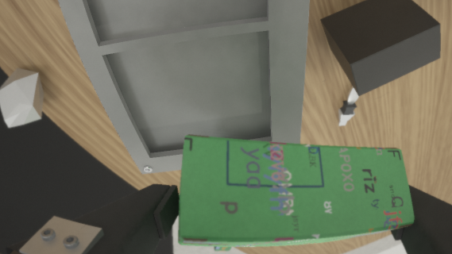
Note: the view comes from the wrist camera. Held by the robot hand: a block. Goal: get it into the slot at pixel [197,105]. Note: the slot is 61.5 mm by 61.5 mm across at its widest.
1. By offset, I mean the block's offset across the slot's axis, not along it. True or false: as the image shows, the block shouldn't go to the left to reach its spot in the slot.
False
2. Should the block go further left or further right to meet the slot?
left
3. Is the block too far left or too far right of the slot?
right
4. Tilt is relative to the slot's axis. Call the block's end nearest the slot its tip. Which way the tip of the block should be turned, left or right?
It should be turned to the left.
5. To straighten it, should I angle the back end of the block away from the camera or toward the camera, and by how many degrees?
Toward the camera, 18 degrees
